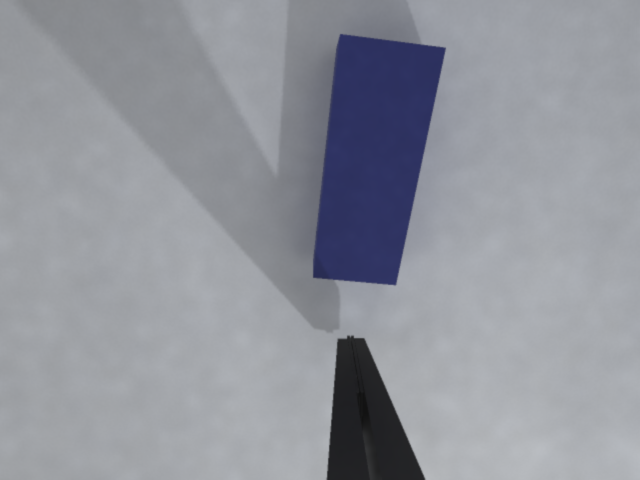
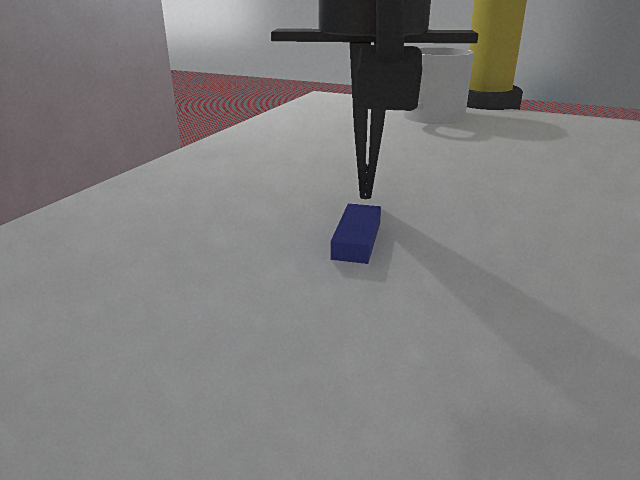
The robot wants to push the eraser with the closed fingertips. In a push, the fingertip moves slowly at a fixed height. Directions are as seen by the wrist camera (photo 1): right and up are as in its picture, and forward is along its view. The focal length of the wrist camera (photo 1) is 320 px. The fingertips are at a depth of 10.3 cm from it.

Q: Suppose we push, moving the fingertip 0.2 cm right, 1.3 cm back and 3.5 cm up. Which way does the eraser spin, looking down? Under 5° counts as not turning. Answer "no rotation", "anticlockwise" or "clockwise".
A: no rotation

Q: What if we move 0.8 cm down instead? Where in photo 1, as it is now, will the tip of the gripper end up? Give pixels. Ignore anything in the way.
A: [349, 379]

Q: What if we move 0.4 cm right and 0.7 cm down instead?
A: [363, 374]

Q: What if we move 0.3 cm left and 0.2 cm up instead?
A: [341, 345]
